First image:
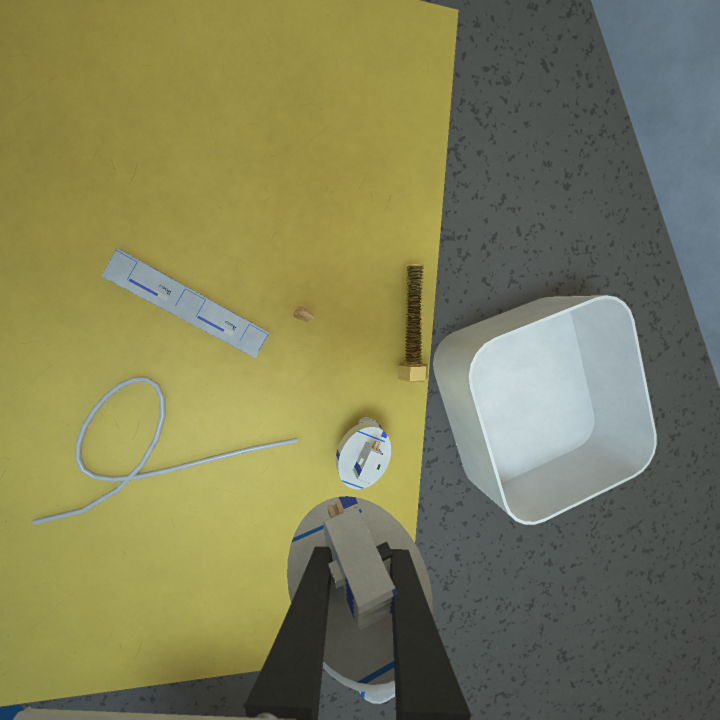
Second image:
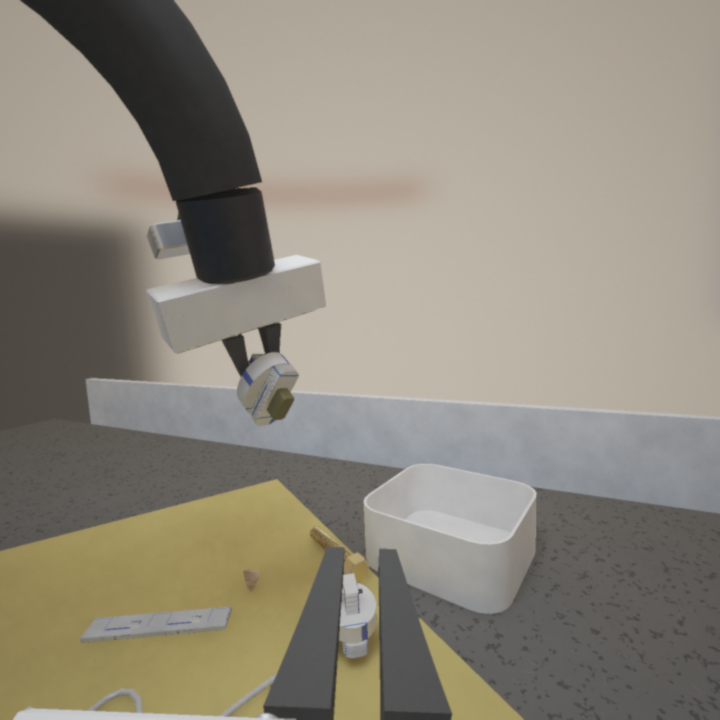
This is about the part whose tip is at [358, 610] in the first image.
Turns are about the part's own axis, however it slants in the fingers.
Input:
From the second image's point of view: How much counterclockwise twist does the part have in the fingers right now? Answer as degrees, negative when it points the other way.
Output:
-26.1
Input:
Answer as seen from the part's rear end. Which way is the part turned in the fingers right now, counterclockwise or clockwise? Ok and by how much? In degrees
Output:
26.1° counterclockwise
